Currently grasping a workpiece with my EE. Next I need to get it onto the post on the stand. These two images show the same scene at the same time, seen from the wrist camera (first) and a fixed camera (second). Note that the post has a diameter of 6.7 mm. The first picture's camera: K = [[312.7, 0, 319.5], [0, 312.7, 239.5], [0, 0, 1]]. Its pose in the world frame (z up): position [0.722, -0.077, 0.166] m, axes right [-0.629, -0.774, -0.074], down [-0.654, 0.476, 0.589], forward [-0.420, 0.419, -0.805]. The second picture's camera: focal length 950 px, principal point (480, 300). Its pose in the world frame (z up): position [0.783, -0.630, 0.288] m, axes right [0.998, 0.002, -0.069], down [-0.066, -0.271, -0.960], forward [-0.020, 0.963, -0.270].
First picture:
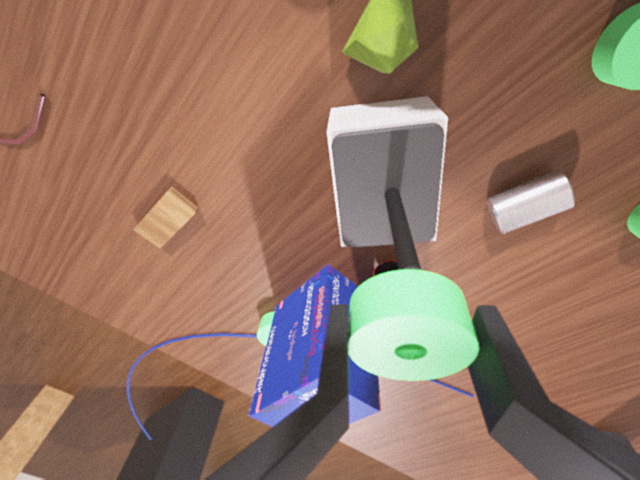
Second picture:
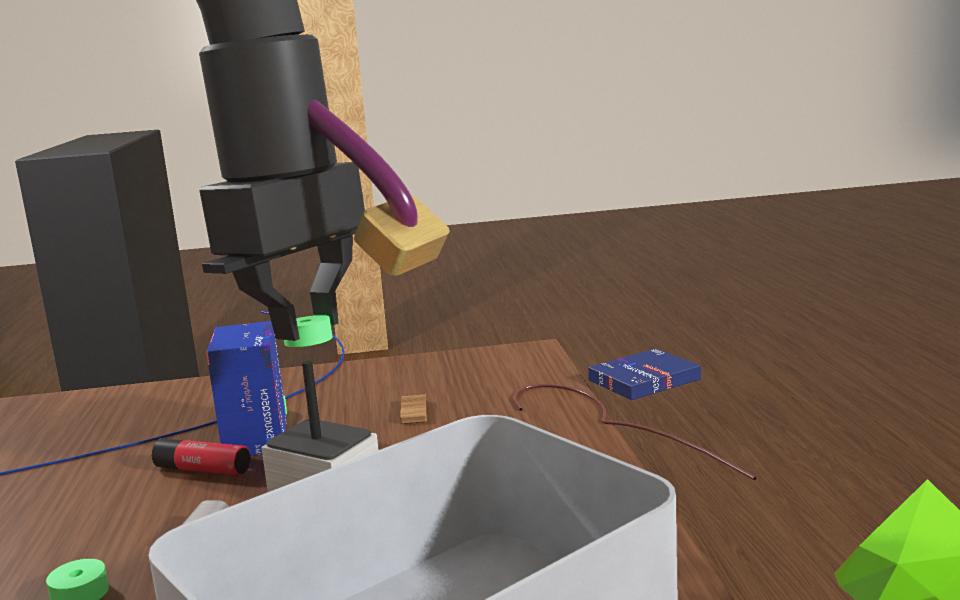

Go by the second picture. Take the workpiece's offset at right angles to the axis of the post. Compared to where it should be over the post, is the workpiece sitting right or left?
right

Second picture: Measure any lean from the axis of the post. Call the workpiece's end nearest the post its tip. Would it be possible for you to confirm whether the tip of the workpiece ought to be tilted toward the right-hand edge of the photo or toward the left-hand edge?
It ought to be tilted toward the left-hand edge.

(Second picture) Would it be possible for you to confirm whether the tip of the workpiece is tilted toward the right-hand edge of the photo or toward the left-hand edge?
It is tilted toward the right-hand edge.

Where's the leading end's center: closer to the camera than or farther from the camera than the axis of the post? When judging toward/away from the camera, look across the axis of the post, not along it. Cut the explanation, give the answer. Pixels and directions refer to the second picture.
farther

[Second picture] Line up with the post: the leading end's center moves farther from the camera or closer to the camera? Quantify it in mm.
closer, 2.4 mm

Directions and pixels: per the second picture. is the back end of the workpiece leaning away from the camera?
yes

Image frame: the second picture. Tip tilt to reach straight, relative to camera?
6° away from the camera.
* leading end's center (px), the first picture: (405, 306)
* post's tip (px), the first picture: (411, 274)
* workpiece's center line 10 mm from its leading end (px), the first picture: (409, 339)
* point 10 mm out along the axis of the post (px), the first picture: (416, 298)
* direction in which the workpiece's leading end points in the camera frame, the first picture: [0.11, -0.66, 0.74]
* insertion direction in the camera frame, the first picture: [0.07, -0.59, 0.80]
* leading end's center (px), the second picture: (308, 341)
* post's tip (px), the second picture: (307, 362)
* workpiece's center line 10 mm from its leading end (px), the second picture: (306, 325)
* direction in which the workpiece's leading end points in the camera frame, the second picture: [0.12, 0.98, 0.18]
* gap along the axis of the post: 13.3 mm
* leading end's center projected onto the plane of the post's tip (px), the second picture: (311, 360)
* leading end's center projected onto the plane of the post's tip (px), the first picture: (399, 274)

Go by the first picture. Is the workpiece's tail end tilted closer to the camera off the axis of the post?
no

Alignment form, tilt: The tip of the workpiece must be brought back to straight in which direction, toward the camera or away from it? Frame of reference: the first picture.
The tip must be brought back 5° away from the camera.
